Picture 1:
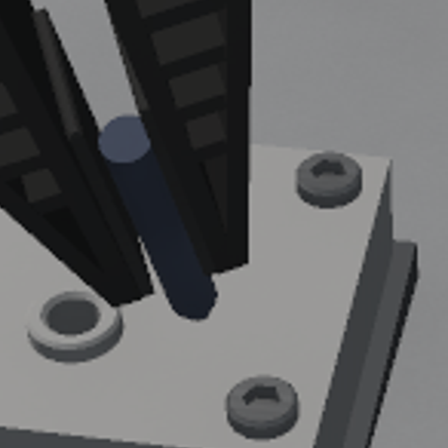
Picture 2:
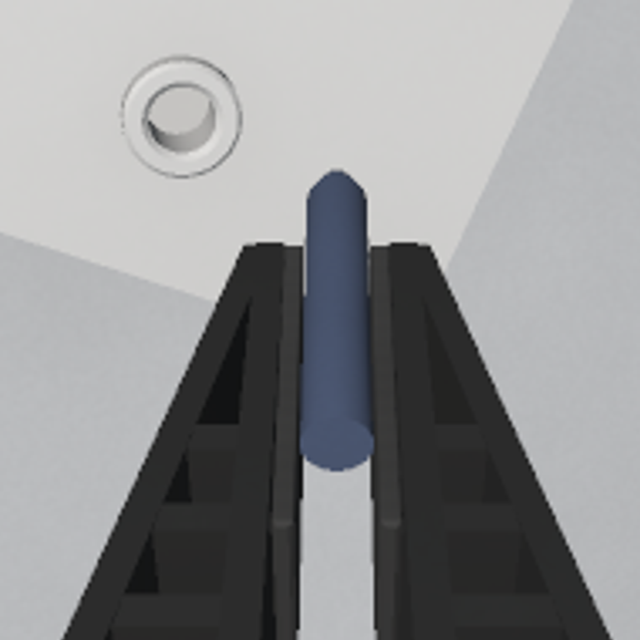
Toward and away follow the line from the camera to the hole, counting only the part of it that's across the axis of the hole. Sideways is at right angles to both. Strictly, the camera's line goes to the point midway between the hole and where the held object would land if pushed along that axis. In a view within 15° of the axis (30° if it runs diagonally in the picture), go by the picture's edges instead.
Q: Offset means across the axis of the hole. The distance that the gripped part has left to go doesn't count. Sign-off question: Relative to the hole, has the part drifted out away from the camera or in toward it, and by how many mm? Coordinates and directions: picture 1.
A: In toward the camera, 4.1 mm
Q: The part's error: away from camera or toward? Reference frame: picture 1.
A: Toward the camera.
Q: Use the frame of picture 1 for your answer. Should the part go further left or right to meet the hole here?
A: left
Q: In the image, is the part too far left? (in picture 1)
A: No
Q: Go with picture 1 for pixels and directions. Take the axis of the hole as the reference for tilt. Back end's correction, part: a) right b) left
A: a
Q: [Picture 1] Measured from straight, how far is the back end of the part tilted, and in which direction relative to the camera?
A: 17°, toward the camera
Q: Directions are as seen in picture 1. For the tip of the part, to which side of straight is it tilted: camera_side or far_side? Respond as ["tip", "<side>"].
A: ["tip", "far_side"]
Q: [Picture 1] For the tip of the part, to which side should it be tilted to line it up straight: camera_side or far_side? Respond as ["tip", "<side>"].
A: ["tip", "camera_side"]
